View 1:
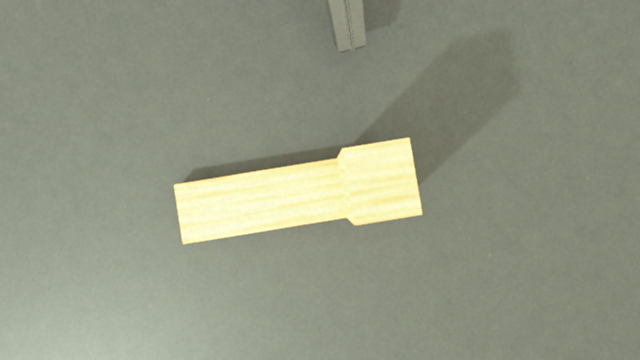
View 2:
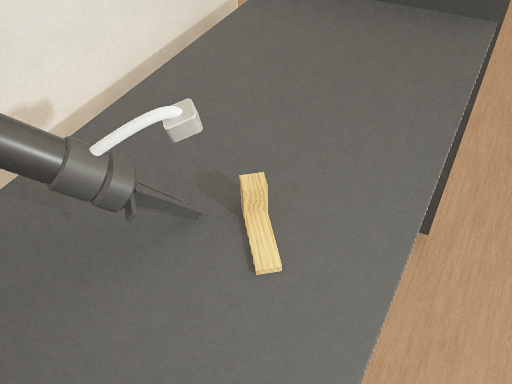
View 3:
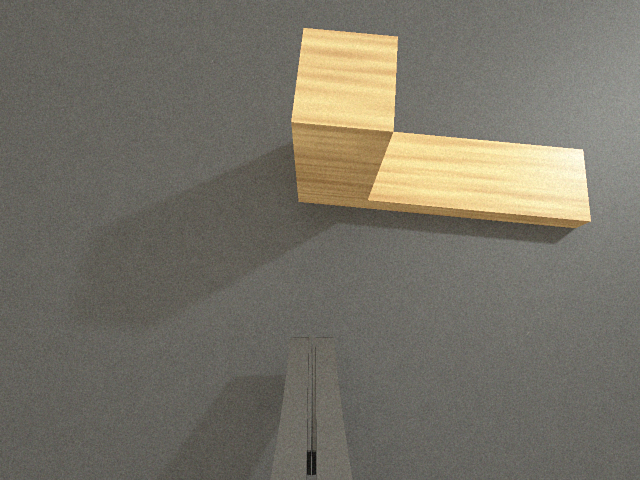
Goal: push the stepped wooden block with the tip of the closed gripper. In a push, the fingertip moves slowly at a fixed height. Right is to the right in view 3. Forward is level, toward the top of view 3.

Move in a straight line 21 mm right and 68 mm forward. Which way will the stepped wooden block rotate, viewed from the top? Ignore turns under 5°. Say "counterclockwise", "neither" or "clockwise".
clockwise

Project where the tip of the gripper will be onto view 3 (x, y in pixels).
(364, 173)

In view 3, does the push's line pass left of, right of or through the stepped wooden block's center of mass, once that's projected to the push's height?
Left of it
